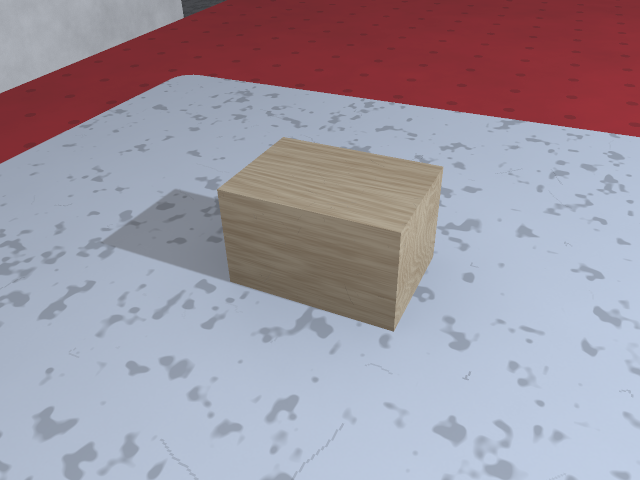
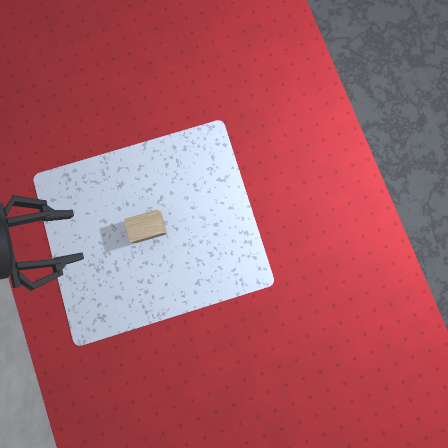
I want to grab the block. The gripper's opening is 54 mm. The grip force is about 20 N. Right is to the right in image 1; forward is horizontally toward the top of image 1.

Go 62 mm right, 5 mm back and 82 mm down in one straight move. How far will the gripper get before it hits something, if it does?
About 93 mm
